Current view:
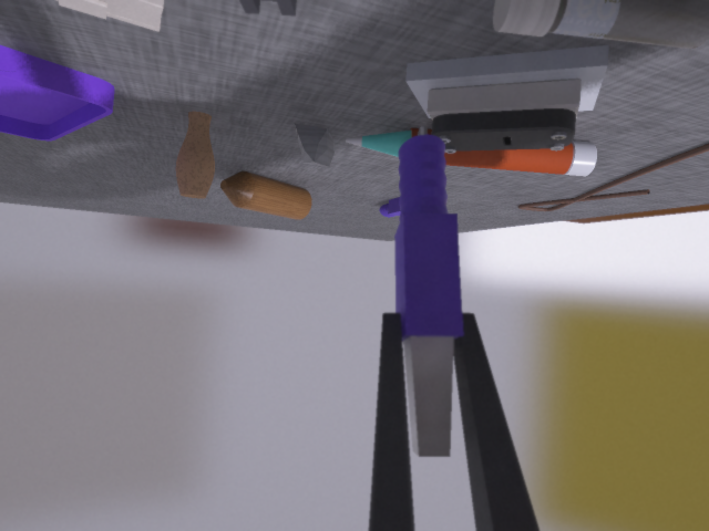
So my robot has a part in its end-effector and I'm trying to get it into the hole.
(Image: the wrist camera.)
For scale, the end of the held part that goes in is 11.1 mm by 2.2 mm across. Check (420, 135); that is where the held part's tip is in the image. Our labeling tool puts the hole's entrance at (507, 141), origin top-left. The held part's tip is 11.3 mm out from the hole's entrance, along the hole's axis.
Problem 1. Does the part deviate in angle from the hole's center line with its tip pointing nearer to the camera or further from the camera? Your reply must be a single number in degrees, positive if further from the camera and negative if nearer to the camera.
+12

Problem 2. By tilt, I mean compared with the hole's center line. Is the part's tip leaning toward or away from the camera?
It's leaning away from the camera.

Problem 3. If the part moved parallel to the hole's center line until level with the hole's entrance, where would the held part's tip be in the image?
(423, 99)

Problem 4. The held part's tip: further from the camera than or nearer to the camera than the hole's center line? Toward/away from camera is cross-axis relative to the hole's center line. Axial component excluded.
nearer

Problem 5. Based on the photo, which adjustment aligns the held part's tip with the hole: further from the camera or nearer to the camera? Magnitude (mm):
43.1 mm further

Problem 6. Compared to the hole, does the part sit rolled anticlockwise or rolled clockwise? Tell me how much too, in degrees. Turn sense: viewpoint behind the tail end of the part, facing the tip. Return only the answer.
22° clockwise

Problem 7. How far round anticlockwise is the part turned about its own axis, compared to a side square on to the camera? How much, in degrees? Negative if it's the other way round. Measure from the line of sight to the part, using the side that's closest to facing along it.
-10

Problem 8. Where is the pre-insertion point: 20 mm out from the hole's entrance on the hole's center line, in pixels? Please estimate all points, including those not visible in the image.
(504, 192)

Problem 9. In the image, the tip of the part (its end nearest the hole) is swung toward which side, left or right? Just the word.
left

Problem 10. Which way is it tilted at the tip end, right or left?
left

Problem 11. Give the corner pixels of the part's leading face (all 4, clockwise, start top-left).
(420, 126), (427, 126), (421, 143), (414, 143)

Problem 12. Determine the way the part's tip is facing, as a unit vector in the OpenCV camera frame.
[0.00, -0.97, 0.25]
